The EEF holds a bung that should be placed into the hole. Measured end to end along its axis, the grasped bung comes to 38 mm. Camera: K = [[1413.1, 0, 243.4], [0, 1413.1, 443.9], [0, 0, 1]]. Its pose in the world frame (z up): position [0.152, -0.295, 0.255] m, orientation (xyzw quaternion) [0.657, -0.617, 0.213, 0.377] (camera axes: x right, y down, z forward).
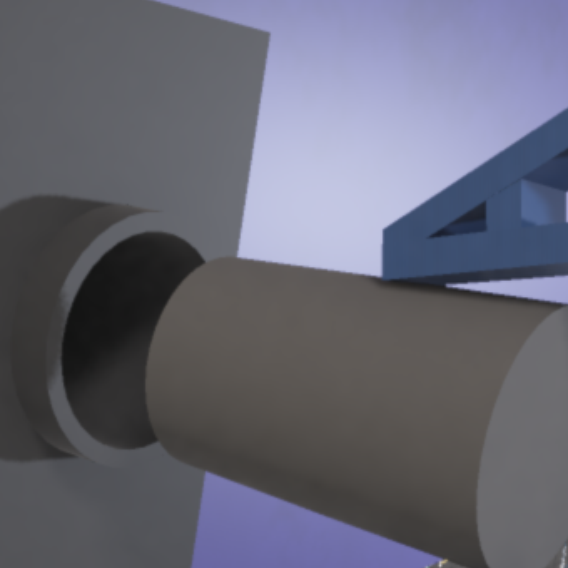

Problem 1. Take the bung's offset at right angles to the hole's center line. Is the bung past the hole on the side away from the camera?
No
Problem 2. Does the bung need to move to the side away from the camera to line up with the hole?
Yes
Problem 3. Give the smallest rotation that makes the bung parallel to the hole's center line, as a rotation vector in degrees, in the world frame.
[-4, 0, 0]
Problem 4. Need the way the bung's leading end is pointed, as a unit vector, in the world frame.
[0.00, 0.06, -1.00]
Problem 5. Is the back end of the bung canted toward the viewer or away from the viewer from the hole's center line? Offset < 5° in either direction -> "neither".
neither
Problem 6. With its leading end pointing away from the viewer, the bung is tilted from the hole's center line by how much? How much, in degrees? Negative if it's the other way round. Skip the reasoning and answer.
-3.5
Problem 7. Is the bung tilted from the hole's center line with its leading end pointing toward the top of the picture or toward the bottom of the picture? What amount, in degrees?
Down, 0.7°
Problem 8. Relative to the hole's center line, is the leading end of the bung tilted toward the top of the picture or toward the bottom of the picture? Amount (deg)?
Down, 0.7°
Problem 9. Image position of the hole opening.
[145, 342]
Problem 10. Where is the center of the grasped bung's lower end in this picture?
[216, 362]
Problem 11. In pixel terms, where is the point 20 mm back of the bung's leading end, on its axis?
[376, 402]
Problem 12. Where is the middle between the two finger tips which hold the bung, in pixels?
[405, 428]
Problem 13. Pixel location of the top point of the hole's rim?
[173, 234]
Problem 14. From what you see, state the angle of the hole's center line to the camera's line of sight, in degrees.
46.4°
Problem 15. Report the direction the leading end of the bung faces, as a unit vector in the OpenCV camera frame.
[-0.78, -0.23, 0.58]
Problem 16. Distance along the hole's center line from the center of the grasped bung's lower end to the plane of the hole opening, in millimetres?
12 mm
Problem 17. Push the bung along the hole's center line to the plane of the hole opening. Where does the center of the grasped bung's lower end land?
[136, 340]
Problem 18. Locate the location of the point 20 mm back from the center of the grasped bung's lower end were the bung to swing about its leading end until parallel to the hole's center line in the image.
[369, 403]
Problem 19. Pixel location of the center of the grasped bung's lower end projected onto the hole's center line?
[225, 363]
